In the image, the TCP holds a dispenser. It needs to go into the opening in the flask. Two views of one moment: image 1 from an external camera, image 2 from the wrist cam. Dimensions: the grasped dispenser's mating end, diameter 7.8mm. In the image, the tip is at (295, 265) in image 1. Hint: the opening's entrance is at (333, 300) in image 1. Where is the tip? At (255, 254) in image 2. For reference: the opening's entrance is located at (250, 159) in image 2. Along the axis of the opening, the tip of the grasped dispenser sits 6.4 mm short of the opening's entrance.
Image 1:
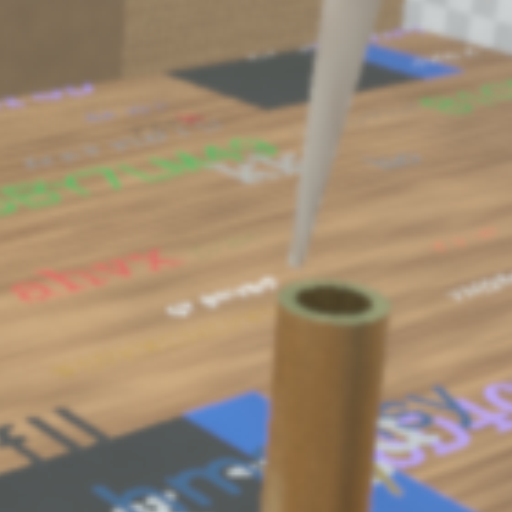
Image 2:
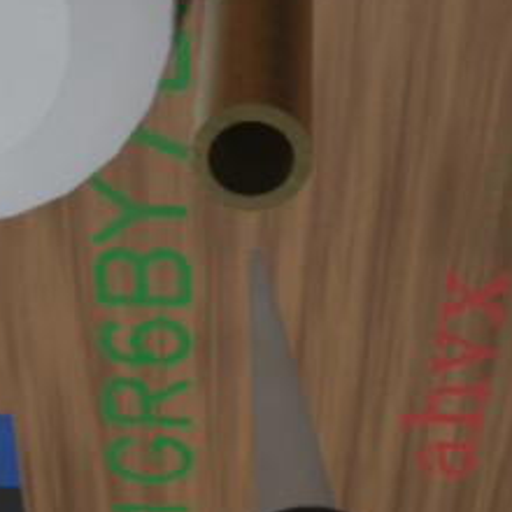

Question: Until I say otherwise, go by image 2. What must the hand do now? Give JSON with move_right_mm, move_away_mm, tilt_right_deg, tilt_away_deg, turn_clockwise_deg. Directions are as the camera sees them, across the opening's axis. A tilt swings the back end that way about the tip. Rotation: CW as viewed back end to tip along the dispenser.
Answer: {"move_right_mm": -1.0, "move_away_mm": -7.5, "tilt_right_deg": -7, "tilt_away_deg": 3, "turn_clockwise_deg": 0}
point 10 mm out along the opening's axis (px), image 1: (340, 220)
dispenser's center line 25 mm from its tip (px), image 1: (340, 55)
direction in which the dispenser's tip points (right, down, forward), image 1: [-0.12, 0.91, 0.39]
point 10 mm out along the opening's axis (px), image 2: (247, 214)
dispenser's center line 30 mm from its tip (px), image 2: (283, 437)
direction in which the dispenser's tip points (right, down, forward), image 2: [-0.04, -0.71, 0.70]
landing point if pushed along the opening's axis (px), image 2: (256, 219)
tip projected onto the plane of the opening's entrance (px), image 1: (291, 317)
